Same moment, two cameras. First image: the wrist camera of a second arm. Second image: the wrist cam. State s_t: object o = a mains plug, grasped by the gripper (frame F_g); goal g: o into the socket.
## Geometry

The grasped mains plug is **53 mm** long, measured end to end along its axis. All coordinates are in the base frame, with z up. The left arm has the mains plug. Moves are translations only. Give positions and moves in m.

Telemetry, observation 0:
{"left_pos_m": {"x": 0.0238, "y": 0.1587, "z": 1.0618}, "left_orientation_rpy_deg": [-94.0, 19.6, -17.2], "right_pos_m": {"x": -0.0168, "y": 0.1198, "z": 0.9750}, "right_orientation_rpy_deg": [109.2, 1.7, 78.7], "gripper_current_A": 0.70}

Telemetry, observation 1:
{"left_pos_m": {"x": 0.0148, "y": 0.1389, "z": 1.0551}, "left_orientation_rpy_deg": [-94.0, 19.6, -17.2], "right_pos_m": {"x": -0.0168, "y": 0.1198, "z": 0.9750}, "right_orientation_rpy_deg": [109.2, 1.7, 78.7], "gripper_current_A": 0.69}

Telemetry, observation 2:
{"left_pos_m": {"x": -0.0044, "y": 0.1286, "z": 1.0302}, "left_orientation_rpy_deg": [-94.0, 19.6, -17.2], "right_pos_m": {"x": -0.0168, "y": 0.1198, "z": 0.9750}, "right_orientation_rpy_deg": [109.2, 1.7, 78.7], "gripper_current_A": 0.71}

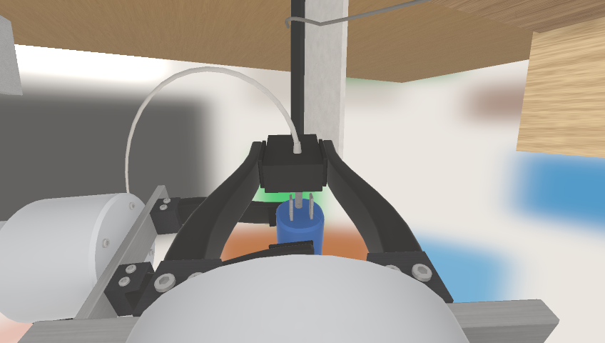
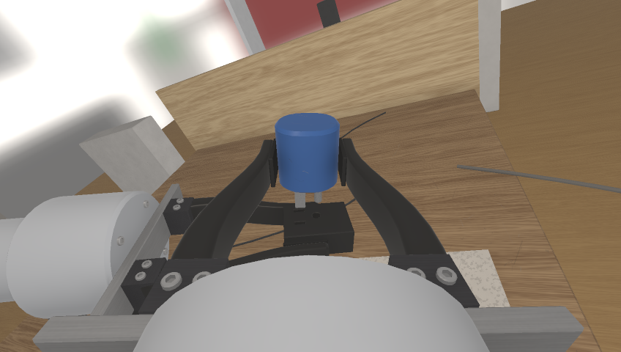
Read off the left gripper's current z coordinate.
1.0302 m
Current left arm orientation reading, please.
[-94.0, 19.6, -17.2]
